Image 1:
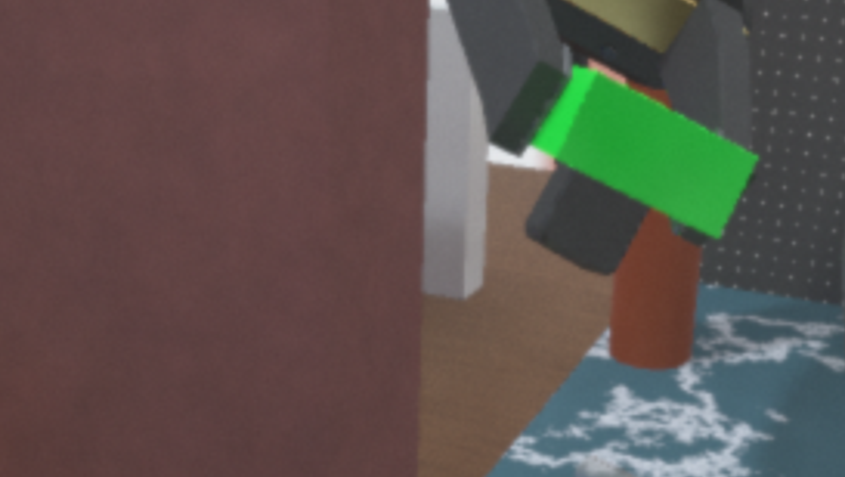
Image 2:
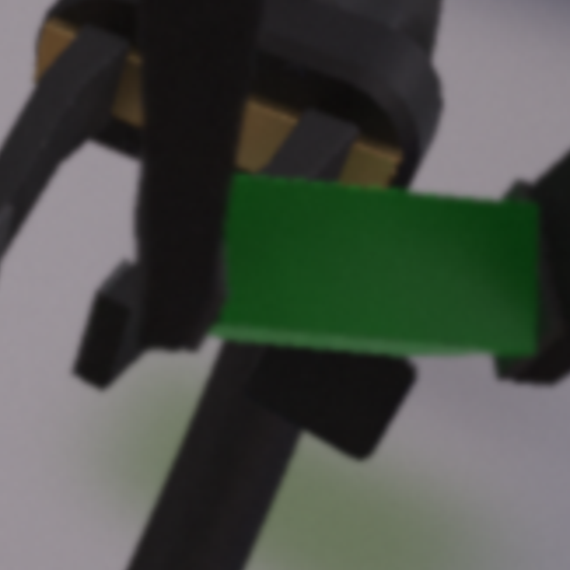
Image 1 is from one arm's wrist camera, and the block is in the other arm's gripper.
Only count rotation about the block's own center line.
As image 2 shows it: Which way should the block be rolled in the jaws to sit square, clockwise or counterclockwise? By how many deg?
0°

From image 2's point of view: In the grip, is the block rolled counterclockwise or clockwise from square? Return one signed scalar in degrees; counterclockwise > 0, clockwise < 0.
0
